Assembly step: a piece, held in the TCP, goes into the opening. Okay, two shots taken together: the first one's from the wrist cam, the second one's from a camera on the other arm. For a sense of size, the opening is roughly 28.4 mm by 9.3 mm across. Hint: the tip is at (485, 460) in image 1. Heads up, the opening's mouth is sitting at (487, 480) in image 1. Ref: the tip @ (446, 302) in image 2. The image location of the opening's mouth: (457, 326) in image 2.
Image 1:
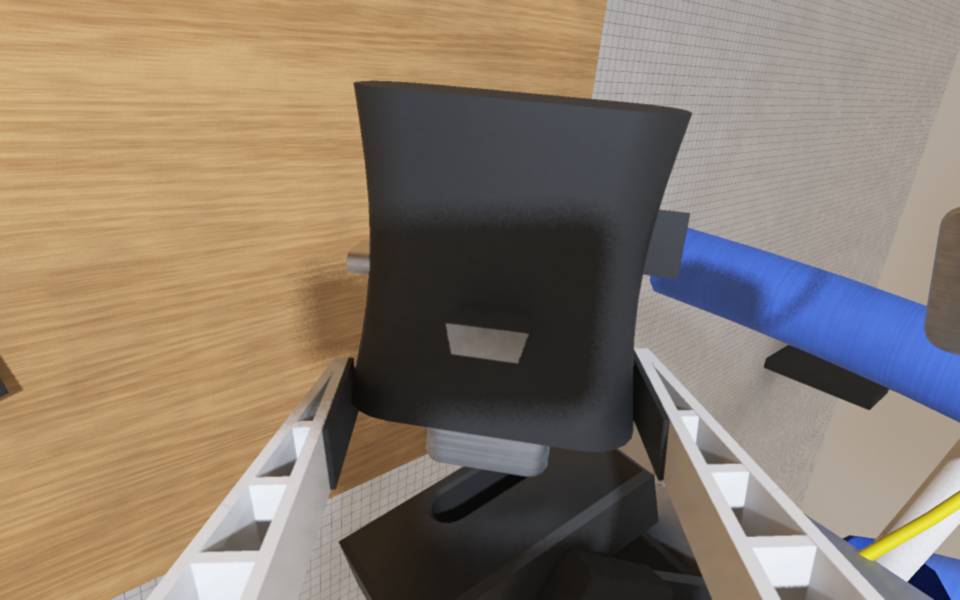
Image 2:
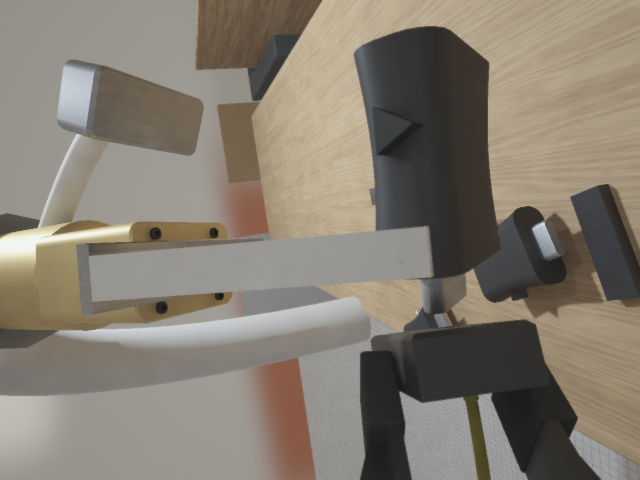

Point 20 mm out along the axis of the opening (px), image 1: (469, 411)
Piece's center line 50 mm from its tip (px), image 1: (507, 234)
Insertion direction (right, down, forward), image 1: [0.20, 0.84, 0.50]
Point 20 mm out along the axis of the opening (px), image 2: (444, 264)
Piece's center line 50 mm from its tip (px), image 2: (433, 144)
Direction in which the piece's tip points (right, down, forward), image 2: [0.11, 0.99, 0.09]
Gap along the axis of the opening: 8 mm
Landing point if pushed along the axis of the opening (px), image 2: (450, 327)
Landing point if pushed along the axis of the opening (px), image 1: (492, 485)

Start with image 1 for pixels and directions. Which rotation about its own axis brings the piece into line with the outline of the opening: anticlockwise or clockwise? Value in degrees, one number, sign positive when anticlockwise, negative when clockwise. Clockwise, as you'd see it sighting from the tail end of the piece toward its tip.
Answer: +41

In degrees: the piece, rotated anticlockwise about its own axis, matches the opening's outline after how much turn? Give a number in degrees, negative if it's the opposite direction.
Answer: +41

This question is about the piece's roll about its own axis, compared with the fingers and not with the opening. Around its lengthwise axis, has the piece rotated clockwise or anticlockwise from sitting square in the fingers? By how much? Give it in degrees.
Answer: Clockwise, 10 degrees

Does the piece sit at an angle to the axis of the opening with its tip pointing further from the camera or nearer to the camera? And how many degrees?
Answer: Nearer, 7 degrees

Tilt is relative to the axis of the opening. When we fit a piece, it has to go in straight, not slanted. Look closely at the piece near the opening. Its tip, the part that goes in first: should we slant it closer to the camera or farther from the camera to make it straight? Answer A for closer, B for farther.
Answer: B

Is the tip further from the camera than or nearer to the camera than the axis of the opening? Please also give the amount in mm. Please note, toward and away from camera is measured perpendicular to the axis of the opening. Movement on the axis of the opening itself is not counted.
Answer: Nearer, 2 mm
